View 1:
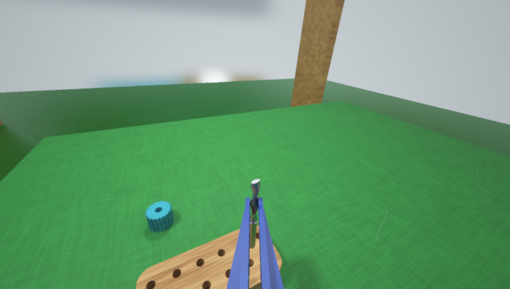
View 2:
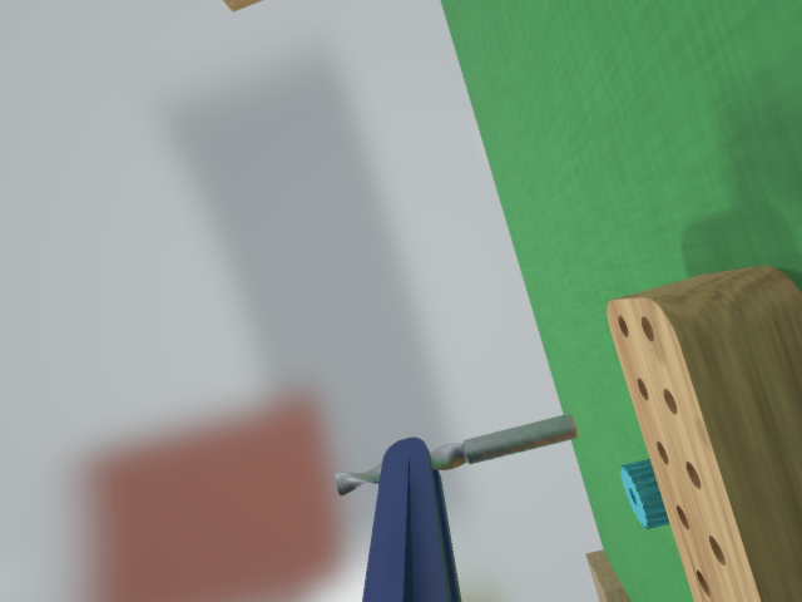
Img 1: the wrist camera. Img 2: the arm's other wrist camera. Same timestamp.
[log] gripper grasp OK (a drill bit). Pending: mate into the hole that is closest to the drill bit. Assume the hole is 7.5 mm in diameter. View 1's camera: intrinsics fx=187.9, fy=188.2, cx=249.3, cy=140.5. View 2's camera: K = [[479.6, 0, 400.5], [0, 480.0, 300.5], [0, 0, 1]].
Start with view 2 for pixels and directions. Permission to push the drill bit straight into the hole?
Yes. It's lined up and straight, so guide it straight in.
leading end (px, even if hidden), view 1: (251, 245)
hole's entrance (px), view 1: (250, 262)
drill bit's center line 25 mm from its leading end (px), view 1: (252, 226)
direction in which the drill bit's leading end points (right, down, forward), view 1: [-0.04, 0.88, 0.47]
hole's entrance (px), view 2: (670, 401)
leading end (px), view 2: (574, 425)
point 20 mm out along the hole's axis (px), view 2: (598, 419)
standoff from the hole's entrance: 2.67 cm
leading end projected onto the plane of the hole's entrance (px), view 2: (670, 401)
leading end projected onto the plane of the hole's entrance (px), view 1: (249, 262)
